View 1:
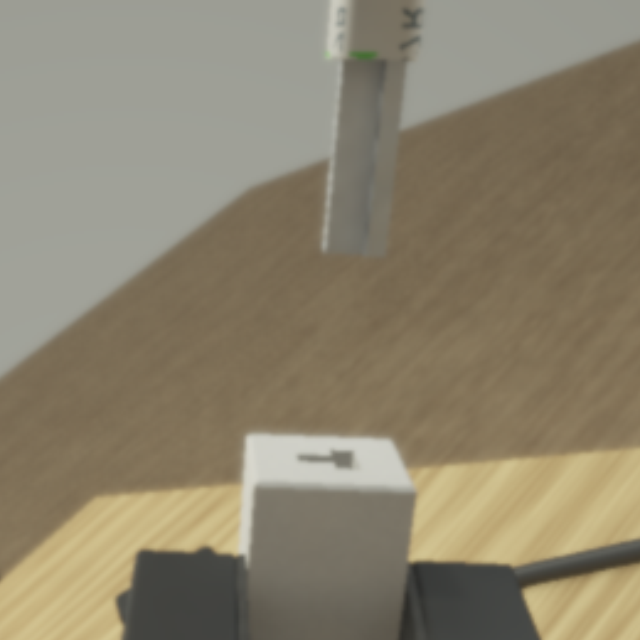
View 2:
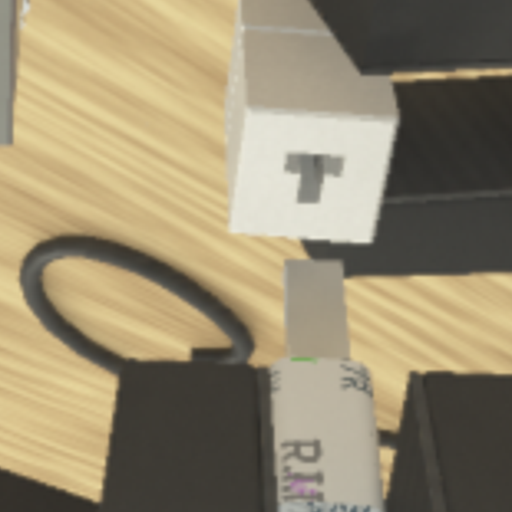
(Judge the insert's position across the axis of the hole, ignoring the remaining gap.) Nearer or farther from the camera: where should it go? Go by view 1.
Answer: nearer
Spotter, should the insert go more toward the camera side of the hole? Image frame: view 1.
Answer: Yes
